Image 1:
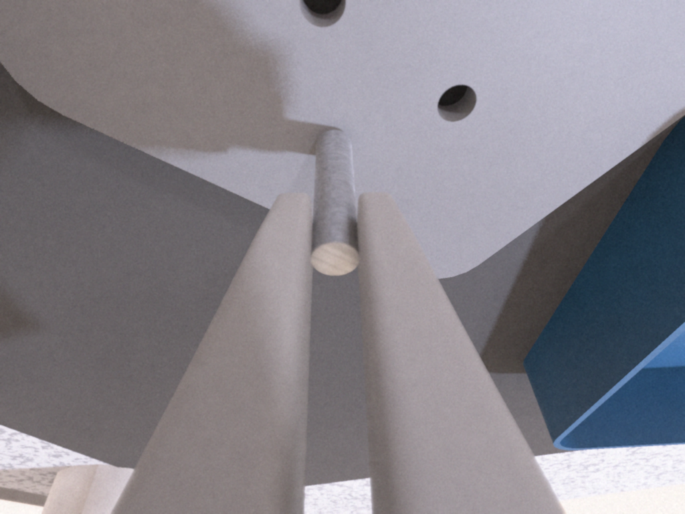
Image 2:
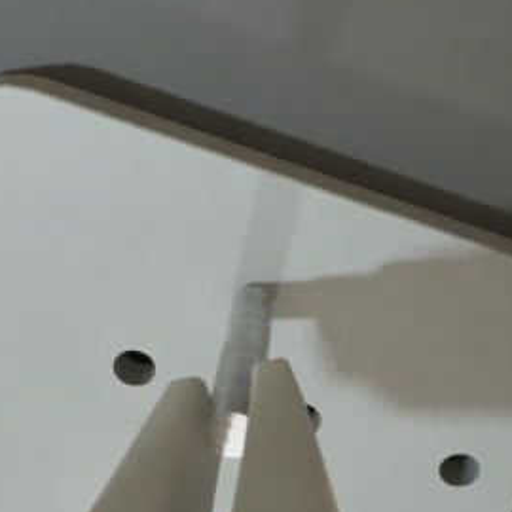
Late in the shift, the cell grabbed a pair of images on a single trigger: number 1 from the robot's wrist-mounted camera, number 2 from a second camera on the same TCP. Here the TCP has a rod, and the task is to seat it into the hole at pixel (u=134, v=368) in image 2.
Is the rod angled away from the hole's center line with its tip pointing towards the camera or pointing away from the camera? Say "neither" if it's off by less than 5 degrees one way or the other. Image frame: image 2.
neither
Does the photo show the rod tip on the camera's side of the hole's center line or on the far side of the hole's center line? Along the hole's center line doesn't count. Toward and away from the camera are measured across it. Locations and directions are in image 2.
Camera's side
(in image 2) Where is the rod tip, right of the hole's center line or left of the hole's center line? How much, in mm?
16 mm right
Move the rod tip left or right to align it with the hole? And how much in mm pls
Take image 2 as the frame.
16 mm left
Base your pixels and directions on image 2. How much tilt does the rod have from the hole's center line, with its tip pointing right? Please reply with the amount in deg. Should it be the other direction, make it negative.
-1
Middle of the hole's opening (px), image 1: (456, 103)
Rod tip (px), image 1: (333, 146)
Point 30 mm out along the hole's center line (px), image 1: (505, 202)
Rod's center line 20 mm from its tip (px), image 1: (334, 208)
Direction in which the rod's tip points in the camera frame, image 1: [-0.02, -0.73, 0.68]
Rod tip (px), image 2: (252, 305)
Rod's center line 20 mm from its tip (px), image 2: (240, 378)
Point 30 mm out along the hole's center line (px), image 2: (83, 494)
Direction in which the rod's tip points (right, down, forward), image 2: [0.00, -0.36, 0.93]
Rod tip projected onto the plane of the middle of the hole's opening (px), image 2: (252, 301)
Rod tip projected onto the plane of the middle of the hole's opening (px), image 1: (333, 143)
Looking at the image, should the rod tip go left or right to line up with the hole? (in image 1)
Right
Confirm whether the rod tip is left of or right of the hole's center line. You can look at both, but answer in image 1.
Left
